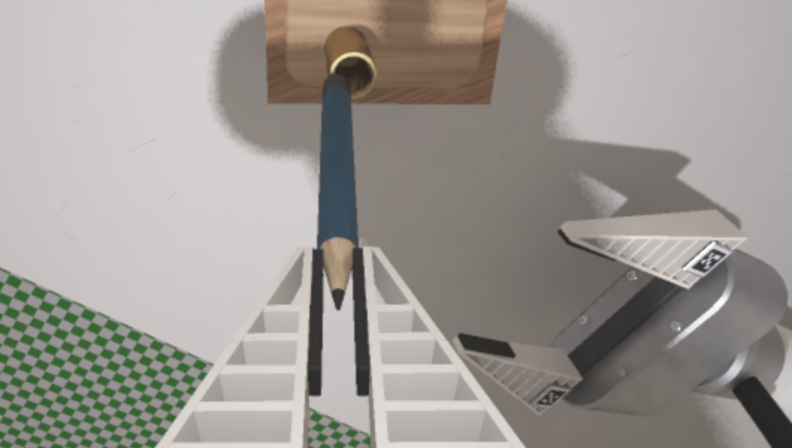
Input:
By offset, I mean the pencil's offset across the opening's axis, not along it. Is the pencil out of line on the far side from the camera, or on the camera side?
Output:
On the far side from the camera, 1.8 mm.

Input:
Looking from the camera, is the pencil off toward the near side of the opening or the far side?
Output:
Far side

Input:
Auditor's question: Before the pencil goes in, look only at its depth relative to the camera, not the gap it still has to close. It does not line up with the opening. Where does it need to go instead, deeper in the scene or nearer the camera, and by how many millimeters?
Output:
Nearer the camera, 1.8 mm

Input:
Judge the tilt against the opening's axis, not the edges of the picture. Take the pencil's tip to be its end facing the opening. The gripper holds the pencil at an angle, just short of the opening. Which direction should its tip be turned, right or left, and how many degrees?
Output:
Left, 4 degrees

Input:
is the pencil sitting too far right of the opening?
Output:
no

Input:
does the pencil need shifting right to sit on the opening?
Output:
yes

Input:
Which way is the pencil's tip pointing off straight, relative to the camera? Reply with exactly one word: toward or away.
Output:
toward

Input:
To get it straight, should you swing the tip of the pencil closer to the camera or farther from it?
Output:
farther

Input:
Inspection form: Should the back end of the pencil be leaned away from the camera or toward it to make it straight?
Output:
The back end should be leaned 5° toward the camera.
